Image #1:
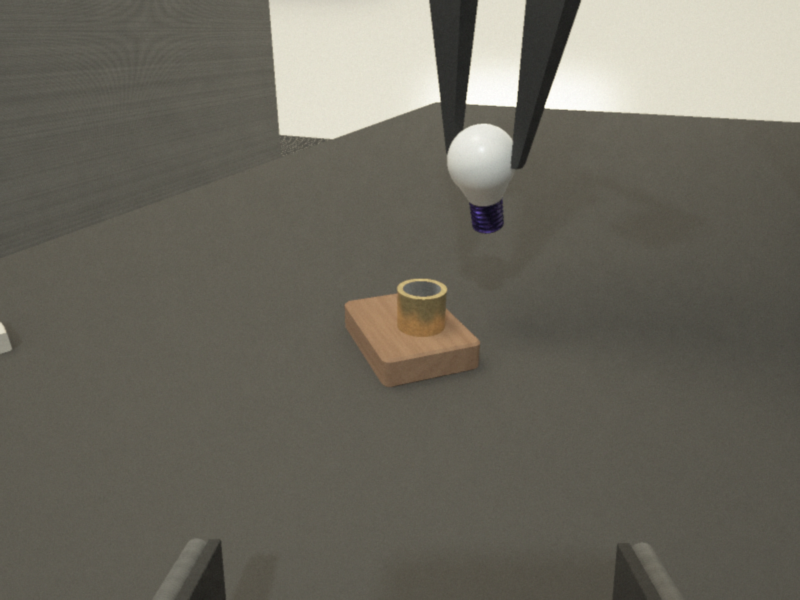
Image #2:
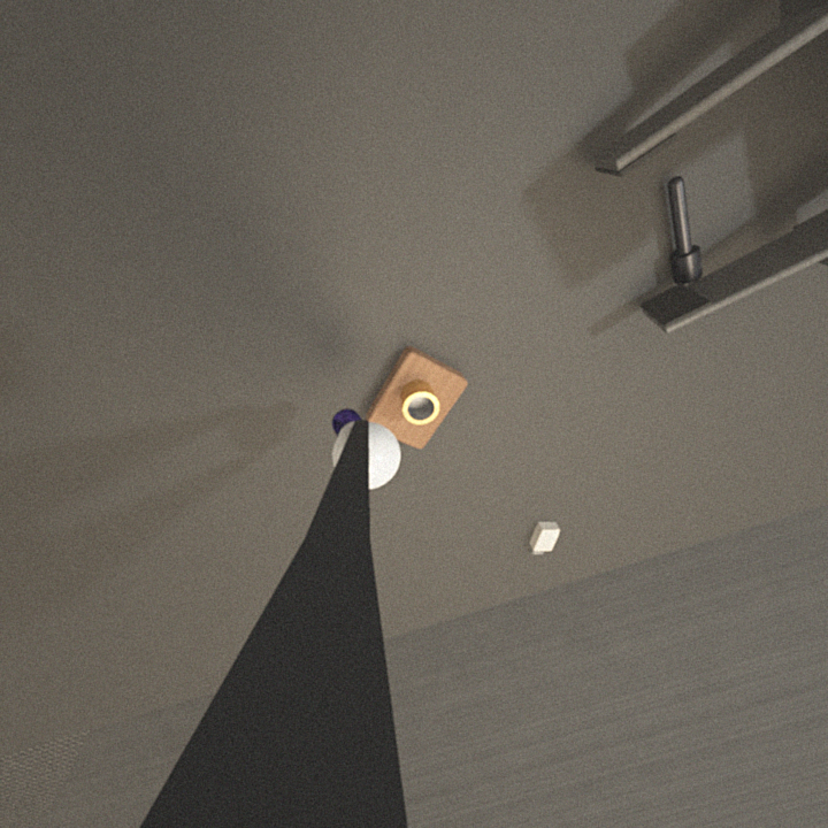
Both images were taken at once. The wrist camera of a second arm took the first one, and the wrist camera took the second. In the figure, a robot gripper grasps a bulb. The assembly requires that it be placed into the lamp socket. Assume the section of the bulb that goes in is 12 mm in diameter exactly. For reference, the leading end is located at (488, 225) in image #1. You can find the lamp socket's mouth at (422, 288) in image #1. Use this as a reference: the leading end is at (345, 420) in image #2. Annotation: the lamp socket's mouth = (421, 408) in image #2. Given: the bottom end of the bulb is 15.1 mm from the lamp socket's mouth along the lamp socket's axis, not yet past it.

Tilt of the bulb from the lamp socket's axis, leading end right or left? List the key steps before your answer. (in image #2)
Leading end at (345, 420)
30 mm back along its center line: (370, 461)
If it were straight, that would be at (341, 467)
The difference has a component of 28.9 px right
At about 3.01 px/mm, that's 28.9 / 3.01 = 9.6 mm
Its tail end leans asin(9.6 / 30) = 19° that way, so its leading end points left
Final answer: Left
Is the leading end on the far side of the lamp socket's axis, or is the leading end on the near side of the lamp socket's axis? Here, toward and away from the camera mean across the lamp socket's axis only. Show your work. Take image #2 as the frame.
Image #2: leading end at (345, 420), lamp socket at (421, 408)
Image #1: leading end at (488, 225), lamp socket at (422, 288)
Let g be the gap along the axis, d the offset away from image #2's camera, and s the offset to the right in image #2
s ≈ -33.0 mm
In image #2 it looks -4.1 mm out along the axis: 0.5 g + 0.85 d + 0.18 s = -4.1
In image #1 it looks 23.8 mm out along the axis: 0.91 g + 0.22 d - 0.35 s = 23.8
Solving: g = 15.1 mm, d = -6.7 mm
Final answer: Near side
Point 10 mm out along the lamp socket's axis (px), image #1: (422, 261)
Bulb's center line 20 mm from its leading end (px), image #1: (483, 176)
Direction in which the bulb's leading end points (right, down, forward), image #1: [0.17, 0.74, 0.65]
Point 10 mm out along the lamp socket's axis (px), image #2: (424, 419)
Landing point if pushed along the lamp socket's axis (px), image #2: (346, 403)
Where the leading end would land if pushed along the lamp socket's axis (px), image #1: (485, 263)
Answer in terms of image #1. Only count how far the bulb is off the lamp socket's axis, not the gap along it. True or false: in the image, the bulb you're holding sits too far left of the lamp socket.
False
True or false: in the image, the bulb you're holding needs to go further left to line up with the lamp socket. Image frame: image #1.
True
